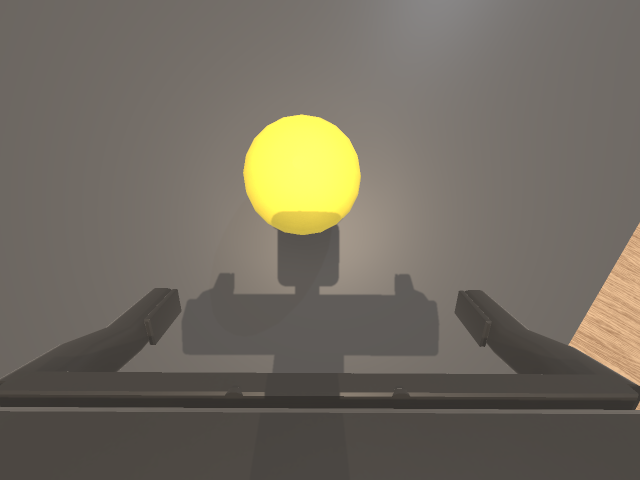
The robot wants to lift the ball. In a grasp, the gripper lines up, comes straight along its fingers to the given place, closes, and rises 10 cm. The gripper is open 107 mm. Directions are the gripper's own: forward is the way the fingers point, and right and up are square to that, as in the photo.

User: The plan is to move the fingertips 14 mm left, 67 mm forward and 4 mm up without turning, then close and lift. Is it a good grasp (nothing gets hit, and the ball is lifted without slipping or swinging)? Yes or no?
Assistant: No
